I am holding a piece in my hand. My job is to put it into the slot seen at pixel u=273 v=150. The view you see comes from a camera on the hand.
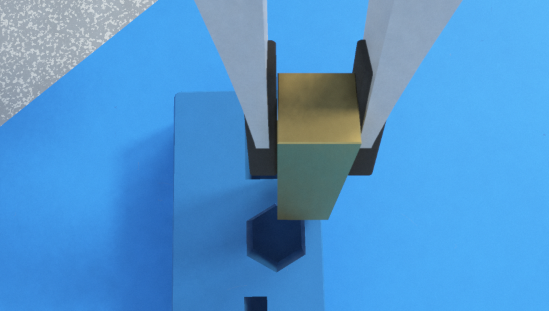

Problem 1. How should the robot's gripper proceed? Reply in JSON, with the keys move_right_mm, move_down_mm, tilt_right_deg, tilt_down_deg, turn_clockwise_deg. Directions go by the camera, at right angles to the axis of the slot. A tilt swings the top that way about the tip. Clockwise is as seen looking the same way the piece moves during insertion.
{"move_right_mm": -11.6, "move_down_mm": -19.6, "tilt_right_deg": -1, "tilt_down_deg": 15, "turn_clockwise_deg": -1}
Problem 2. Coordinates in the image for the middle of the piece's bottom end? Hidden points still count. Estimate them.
(302, 195)
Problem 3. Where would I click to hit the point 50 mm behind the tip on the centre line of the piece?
(311, 143)
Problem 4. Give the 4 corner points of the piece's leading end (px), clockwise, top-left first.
(277, 172), (325, 172), (328, 220), (277, 219)
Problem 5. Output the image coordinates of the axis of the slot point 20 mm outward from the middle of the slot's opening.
(272, 141)
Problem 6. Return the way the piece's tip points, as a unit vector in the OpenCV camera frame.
[0.01, 0.40, 0.92]
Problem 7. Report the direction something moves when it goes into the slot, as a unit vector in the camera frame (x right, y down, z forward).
[0.02, 0.14, 0.99]
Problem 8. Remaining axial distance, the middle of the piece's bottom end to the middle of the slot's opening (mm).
Hard to tell when looking along the axis: roughly 0 to 12 mm. A side view would settle it.
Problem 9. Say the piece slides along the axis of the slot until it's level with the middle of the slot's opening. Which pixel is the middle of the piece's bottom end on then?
(301, 196)
